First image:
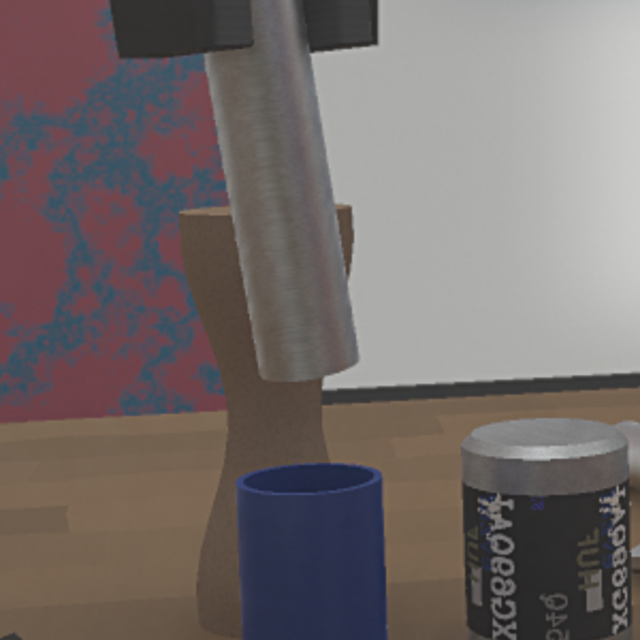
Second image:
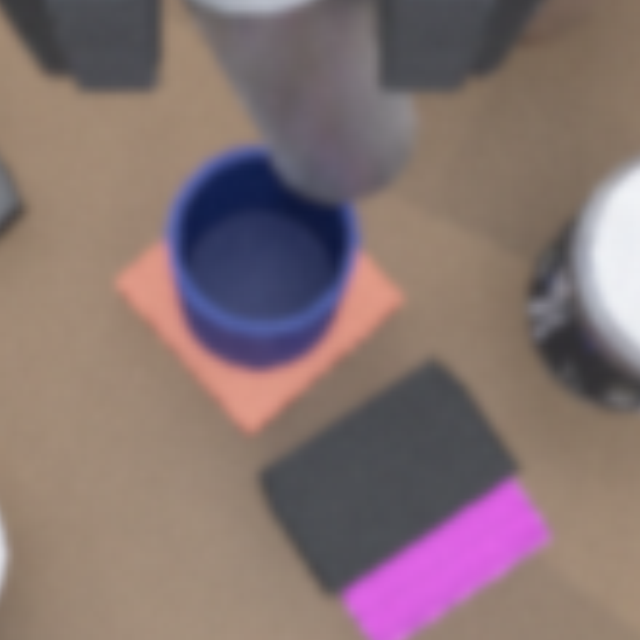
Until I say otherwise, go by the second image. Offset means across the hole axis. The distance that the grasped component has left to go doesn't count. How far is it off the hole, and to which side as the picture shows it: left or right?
9.3 mm to the right
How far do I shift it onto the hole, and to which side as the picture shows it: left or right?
9.3 mm to the left
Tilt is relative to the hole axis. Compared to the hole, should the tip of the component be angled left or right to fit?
Left.
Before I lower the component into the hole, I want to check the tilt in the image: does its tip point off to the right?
Yes
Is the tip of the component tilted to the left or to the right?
The tip is tilted to the right.
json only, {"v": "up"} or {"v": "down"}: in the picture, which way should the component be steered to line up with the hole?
{"v": "down"}
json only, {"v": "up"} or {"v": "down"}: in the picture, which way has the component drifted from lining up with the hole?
{"v": "up"}
